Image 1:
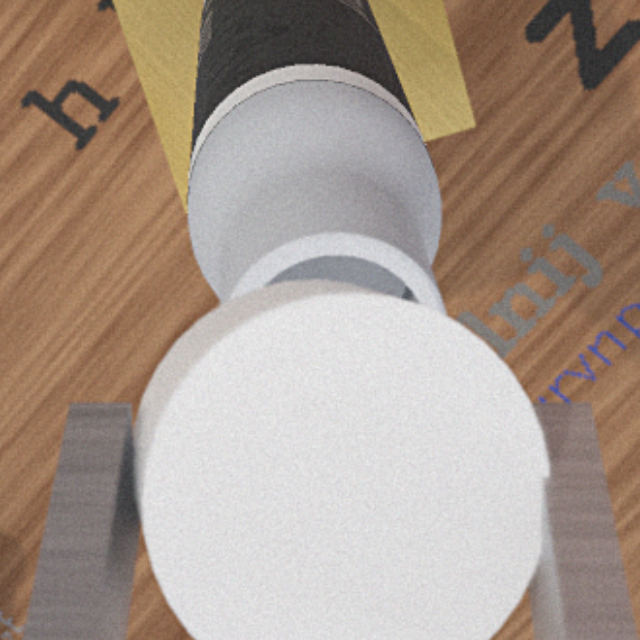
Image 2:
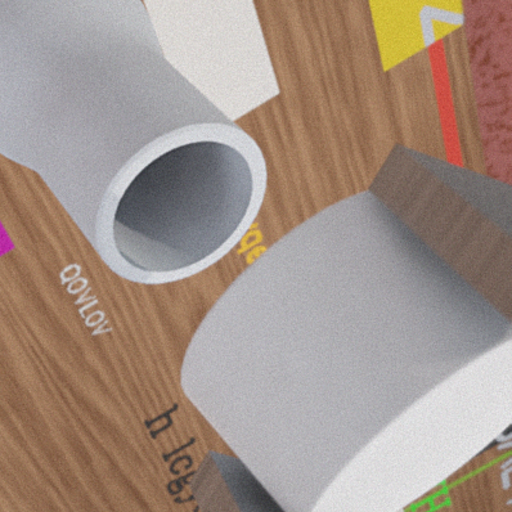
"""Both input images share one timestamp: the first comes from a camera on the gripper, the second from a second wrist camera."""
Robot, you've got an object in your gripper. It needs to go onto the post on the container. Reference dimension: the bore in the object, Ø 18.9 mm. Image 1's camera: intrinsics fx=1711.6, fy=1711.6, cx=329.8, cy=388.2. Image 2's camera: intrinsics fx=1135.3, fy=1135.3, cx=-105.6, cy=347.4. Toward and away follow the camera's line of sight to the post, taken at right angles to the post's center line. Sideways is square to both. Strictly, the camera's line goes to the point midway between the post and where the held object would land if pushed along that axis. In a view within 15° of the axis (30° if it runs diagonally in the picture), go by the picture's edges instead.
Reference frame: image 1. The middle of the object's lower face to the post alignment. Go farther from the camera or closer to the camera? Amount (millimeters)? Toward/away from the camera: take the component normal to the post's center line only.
closer, 0.3 mm
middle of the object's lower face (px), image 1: [311, 458]
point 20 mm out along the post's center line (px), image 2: [297, 336]
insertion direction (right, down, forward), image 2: [-0.27, -0.61, 0.74]
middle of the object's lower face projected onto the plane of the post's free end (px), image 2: [191, 184]
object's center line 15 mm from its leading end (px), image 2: [436, 437]
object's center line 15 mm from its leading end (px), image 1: [349, 499]
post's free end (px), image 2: [183, 209]
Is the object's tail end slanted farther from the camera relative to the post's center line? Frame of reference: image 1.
no
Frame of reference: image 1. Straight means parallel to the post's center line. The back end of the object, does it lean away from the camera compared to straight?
No
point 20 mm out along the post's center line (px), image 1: [352, 458]
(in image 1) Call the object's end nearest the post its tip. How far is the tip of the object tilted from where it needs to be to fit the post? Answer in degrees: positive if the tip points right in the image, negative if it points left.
-8°
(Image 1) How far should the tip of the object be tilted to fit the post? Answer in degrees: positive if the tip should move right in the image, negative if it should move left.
+8°
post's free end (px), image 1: [334, 344]
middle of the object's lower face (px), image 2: [300, 300]
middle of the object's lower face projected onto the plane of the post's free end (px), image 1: [300, 352]
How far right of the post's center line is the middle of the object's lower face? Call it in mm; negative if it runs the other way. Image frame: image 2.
+2.1
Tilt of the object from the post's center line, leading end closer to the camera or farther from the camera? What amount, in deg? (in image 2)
closer, 17 deg
